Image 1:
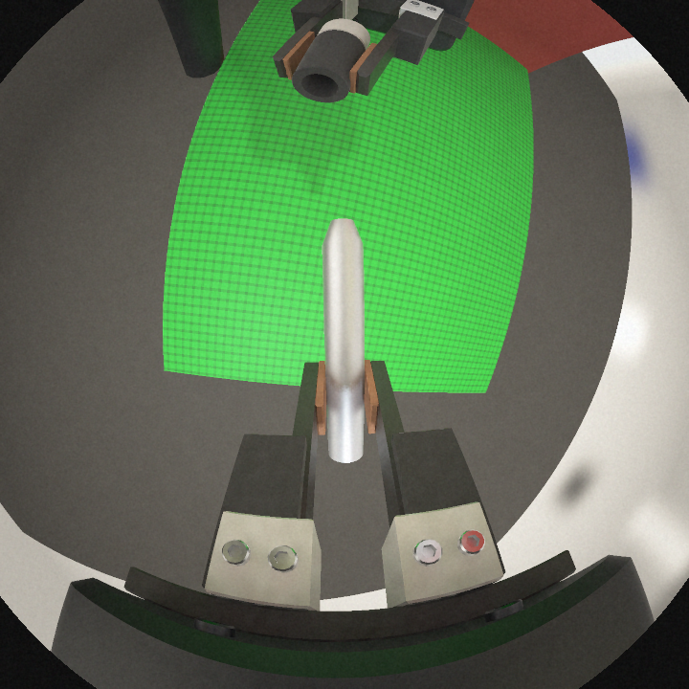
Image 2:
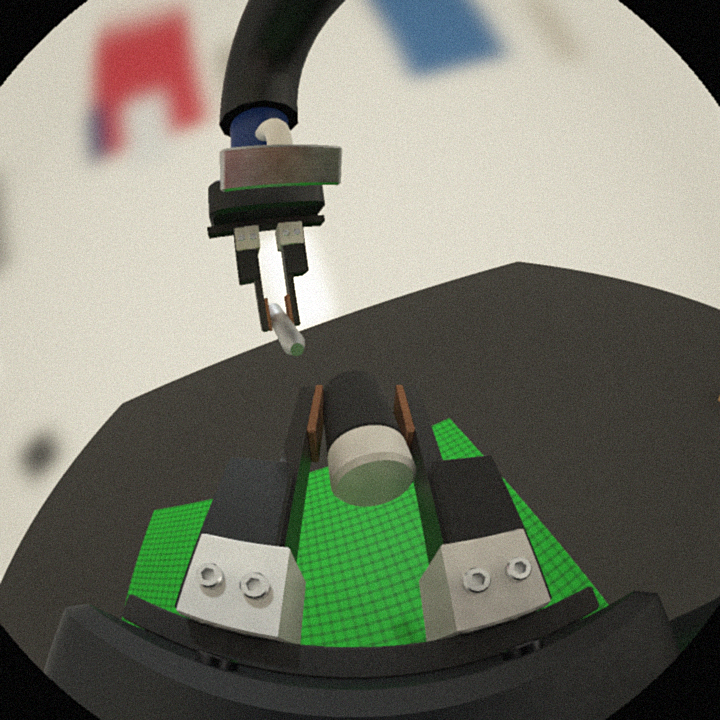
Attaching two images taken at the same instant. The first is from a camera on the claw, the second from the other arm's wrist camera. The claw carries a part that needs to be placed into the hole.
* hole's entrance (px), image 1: [319, 86]
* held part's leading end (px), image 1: [342, 221]
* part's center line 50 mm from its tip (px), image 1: [344, 370]
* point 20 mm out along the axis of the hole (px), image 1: [303, 121]
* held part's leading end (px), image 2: [297, 349]
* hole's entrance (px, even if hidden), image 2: [352, 396]
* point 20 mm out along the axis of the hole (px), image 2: [346, 370]
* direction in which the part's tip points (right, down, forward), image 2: [0.41, 0.40, -0.82]
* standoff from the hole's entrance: 54.1 mm
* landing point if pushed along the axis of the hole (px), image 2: [292, 410]
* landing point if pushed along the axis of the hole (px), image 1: [377, 103]
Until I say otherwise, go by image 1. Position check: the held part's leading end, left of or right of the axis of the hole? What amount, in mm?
right, 23.0 mm
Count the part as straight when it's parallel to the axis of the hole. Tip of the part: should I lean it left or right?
Right.
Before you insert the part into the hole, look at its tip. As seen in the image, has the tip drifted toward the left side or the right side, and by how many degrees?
The left side, 16 degrees
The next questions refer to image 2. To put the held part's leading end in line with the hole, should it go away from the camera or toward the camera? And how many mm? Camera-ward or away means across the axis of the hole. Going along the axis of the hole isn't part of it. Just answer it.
toward, 4.2 mm
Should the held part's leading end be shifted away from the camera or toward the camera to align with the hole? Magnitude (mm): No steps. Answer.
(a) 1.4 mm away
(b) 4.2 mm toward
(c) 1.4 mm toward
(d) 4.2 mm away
b
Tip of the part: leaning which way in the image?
Right
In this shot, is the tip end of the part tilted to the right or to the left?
It's tilted to the right.
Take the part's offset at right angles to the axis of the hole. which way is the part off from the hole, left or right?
left
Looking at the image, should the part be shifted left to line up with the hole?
No
